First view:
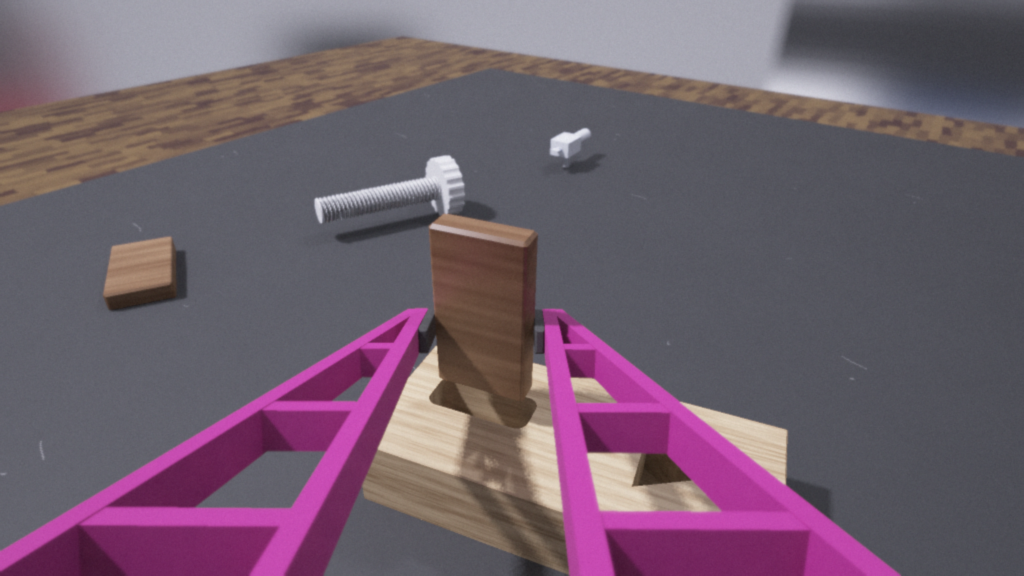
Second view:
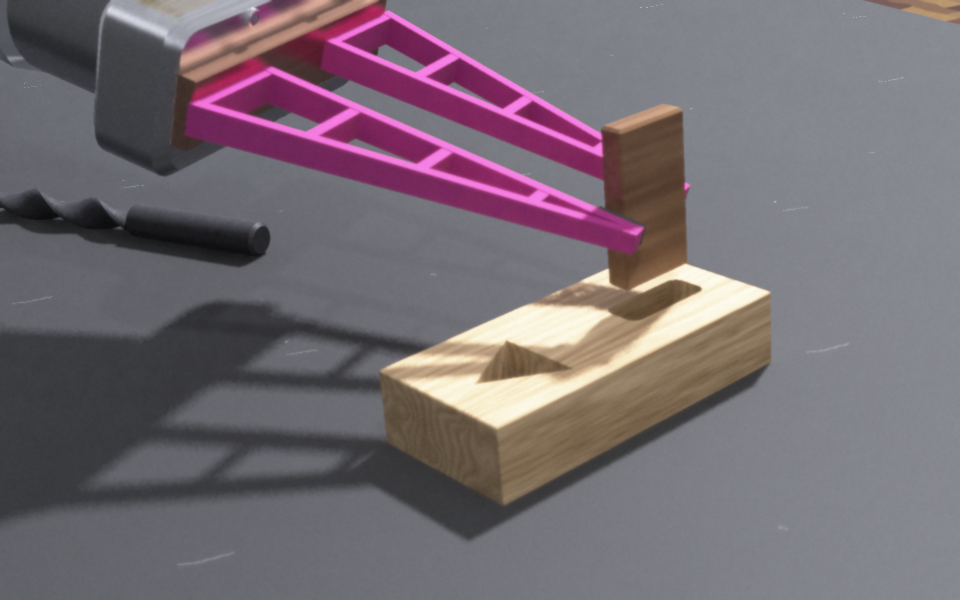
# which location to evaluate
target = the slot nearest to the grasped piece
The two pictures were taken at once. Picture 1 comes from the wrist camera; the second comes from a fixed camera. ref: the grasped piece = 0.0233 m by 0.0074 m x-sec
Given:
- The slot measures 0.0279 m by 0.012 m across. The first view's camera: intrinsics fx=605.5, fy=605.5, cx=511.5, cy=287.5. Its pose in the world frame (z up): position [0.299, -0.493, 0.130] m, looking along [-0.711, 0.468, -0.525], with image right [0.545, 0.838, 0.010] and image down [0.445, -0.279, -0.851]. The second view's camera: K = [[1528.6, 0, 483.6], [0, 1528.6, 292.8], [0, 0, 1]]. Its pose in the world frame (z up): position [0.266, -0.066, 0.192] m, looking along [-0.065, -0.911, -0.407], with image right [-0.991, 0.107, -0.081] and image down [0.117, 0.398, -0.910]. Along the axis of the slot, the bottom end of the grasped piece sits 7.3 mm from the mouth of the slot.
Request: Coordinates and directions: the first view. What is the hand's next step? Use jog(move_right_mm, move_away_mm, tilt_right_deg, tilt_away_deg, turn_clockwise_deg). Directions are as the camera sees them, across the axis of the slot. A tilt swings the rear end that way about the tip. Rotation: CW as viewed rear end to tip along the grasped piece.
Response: jog(-0.8, 1.3, 0, 0, 0)
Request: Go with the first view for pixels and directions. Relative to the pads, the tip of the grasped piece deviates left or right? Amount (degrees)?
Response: 1° left
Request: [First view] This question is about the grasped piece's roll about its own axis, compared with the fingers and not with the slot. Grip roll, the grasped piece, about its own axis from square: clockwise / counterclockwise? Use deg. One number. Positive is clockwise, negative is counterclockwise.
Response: 22
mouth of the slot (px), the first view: [482, 401]
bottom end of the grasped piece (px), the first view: [485, 383]
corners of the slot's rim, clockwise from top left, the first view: [445, 374], [540, 401], [523, 431], [424, 401]
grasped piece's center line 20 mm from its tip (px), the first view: [484, 318]
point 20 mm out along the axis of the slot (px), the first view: [481, 339]
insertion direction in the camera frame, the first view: [-0.01, 0.85, 0.52]
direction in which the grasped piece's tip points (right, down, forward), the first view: [-0.01, 0.85, 0.53]
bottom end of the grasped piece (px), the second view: [648, 274]
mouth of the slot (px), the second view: [655, 299]
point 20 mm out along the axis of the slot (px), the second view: [652, 230]
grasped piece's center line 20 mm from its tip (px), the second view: [645, 204]
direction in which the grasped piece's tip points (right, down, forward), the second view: [0.08, 0.91, 0.41]
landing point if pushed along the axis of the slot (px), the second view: [649, 300]
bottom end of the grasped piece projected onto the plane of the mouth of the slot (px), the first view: [485, 404]
